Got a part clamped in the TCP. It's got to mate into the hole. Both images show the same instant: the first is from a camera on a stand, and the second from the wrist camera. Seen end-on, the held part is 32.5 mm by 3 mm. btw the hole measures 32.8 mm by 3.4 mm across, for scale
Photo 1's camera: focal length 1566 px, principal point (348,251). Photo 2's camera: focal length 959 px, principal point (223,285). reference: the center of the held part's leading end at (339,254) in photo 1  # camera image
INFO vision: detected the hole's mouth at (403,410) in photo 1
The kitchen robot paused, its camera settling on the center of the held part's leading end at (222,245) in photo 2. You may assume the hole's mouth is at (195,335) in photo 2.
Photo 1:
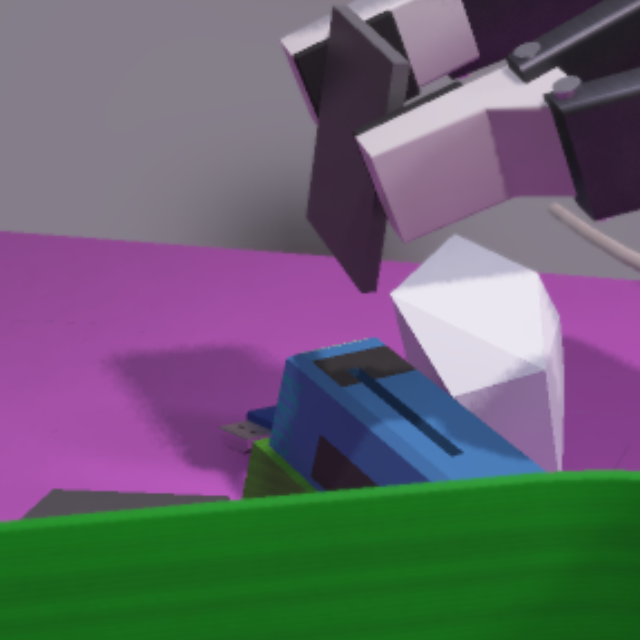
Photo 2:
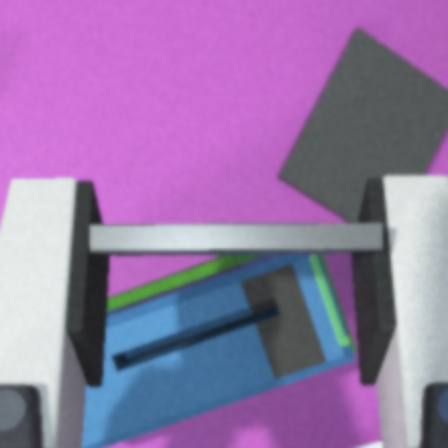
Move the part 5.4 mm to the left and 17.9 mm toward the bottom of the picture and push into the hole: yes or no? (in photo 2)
No. Tilt the part's tail end 3 deg to the left and 3 deg toward the bottom of the picture, pivoting on its leading end. Turn it 19 deg anticlockwise, as seen from its tail end. Then make that move, and slide it straight in.

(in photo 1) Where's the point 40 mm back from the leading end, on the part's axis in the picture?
(367,47)

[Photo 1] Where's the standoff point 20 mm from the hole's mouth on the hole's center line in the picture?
(425,321)

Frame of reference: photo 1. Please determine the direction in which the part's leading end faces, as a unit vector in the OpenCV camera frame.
[-0.13, 0.90, 0.41]

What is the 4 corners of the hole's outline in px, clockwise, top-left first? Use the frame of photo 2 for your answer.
(110,355), (274,297), (280,314), (116,372)

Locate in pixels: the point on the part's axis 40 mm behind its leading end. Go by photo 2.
(235,237)

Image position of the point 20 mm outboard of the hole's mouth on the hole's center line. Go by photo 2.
(191,350)

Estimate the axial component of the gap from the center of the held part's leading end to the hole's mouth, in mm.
31.1 mm

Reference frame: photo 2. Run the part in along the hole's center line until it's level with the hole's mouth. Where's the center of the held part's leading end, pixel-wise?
(223,240)

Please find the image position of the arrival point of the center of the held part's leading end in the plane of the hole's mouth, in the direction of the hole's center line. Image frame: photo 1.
(309,395)
